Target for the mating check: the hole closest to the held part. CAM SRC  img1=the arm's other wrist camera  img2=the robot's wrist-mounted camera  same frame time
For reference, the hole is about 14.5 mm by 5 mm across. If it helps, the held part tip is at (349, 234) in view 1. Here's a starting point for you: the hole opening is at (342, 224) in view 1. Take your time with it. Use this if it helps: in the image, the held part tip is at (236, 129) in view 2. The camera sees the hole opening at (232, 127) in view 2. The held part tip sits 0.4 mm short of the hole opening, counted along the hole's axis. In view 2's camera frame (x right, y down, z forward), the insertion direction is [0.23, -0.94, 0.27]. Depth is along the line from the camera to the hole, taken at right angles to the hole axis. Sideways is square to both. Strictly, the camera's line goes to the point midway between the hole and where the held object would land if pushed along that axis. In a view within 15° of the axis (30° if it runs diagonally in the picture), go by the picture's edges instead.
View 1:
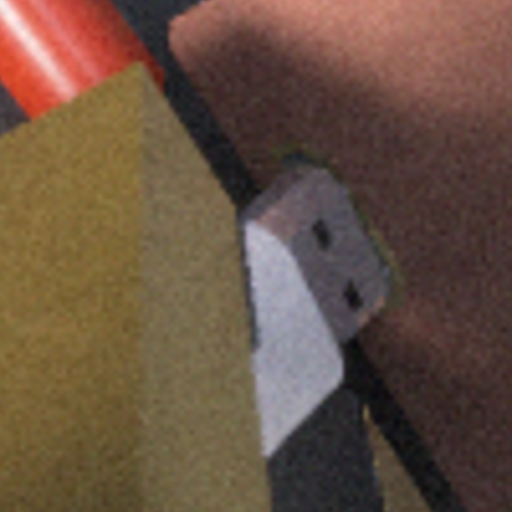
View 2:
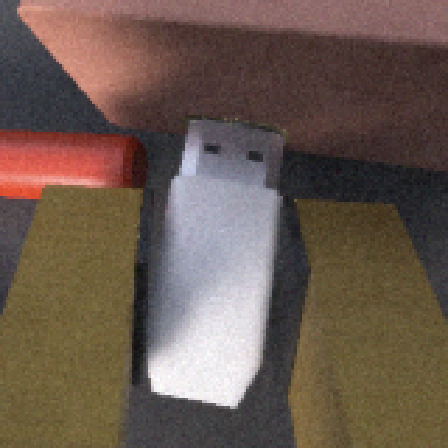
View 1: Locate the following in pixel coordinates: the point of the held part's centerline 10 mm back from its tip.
(272, 306)

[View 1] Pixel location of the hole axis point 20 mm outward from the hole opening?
(178, 364)

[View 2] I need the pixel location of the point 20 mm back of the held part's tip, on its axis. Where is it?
(215, 264)

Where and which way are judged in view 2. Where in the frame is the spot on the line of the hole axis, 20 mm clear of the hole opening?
(205, 259)

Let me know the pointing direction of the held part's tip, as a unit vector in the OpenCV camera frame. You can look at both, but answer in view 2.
[0.18, -0.94, 0.28]

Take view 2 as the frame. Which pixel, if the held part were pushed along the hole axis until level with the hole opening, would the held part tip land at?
(237, 126)

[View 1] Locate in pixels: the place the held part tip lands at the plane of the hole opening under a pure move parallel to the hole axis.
(352, 231)

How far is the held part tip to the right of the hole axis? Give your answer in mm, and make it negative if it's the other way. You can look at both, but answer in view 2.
0.6

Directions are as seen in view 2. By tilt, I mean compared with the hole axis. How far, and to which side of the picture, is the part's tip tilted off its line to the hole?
3° to the left

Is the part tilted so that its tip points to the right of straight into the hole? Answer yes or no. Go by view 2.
no

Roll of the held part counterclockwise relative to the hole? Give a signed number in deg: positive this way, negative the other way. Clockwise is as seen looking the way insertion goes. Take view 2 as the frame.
-15

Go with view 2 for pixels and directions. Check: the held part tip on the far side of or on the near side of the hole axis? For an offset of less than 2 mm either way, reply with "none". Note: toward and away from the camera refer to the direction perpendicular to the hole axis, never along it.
none
